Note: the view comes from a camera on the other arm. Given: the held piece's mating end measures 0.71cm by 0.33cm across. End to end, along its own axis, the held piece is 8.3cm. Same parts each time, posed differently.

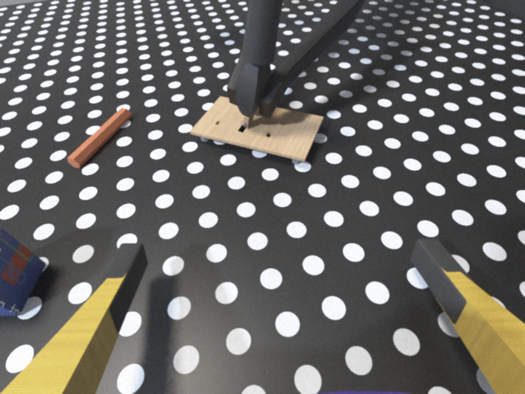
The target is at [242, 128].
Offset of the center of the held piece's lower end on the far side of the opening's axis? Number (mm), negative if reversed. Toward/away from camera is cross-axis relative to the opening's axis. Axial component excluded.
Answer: 2.0
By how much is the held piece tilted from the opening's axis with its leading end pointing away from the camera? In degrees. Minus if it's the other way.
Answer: 5
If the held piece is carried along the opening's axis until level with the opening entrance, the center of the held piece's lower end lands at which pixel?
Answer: [247, 125]
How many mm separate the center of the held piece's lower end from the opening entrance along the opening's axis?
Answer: 1.1 mm

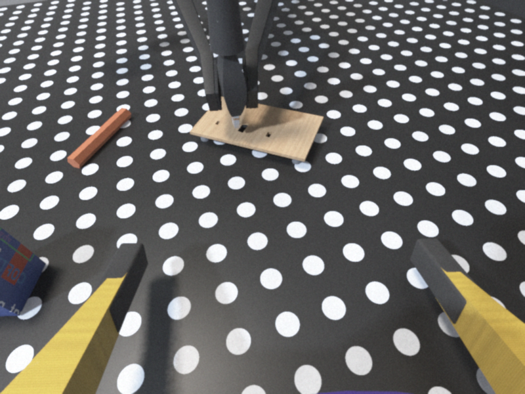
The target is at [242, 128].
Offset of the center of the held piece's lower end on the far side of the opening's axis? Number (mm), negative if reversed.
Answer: -5.0
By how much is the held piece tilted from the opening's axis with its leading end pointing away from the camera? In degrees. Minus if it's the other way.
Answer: -1
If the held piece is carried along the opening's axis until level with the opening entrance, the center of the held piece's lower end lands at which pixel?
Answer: [237, 134]
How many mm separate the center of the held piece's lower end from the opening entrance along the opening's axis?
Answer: 6.3 mm

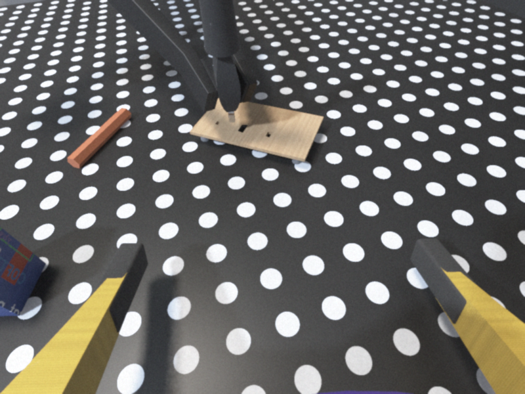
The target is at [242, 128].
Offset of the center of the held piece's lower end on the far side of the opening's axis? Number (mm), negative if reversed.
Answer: -0.4
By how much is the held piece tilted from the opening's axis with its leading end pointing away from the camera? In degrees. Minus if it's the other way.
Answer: 7
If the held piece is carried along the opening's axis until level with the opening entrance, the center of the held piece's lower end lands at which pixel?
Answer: [233, 129]
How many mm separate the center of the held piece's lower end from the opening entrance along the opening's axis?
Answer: 7.5 mm

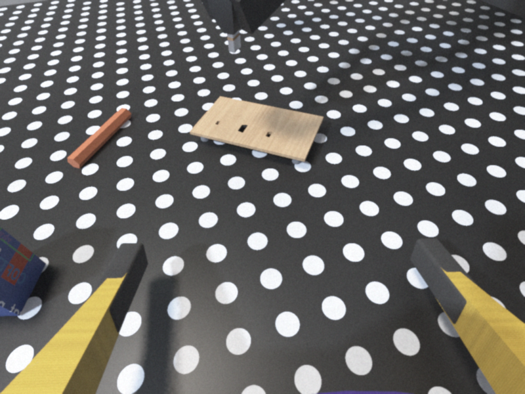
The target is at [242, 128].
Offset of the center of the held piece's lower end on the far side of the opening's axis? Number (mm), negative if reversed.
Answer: 0.0
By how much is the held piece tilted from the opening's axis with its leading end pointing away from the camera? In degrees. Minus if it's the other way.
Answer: 0
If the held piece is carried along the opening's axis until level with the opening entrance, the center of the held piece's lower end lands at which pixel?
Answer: [242, 128]
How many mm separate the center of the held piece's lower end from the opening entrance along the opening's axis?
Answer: 43.7 mm

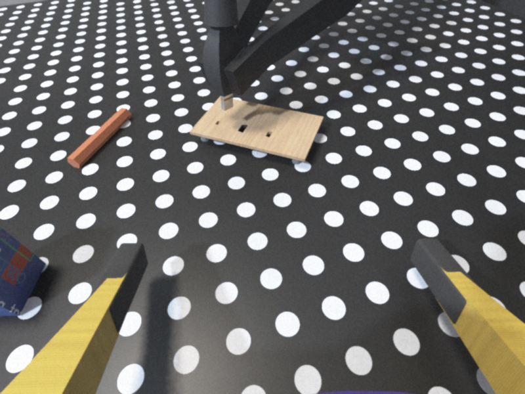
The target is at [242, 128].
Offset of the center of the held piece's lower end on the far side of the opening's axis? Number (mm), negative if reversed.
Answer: 3.4
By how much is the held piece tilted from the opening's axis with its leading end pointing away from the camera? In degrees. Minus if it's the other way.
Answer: -9
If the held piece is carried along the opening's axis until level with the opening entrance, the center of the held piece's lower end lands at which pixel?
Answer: [229, 126]
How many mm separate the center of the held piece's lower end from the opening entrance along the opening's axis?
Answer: 11.8 mm

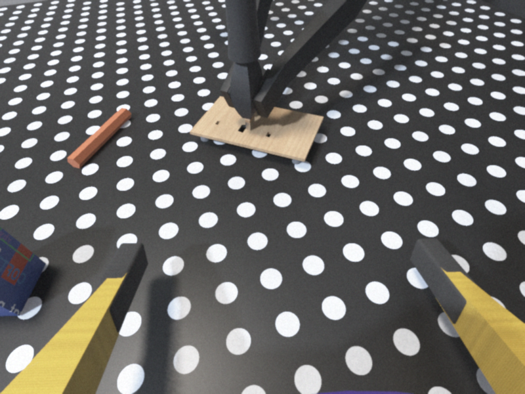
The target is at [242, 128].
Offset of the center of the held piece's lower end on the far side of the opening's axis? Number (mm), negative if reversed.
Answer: 0.7
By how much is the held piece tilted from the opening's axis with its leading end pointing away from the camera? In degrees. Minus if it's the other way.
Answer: 0
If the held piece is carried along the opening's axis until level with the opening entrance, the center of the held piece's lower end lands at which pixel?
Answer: [250, 126]
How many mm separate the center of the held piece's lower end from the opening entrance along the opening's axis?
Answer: 0.1 mm

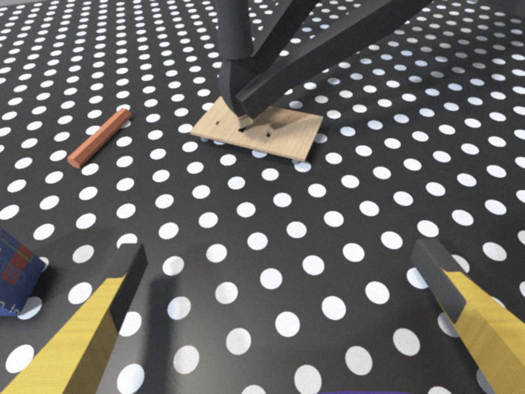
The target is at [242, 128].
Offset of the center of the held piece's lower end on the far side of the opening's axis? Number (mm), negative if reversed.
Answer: -1.4
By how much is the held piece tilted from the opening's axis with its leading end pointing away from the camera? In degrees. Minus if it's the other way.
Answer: 0
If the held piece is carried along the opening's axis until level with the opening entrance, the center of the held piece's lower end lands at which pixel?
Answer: [244, 129]
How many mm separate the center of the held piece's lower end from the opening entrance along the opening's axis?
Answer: 3.0 mm

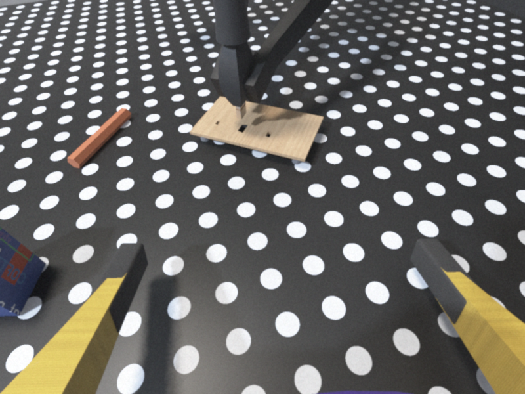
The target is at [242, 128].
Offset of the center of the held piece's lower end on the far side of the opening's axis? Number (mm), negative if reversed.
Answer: 0.0
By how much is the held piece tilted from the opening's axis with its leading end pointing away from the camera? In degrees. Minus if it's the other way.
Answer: 0
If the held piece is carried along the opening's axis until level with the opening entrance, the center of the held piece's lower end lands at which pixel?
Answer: [242, 128]
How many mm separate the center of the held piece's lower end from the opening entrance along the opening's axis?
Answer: 8.5 mm
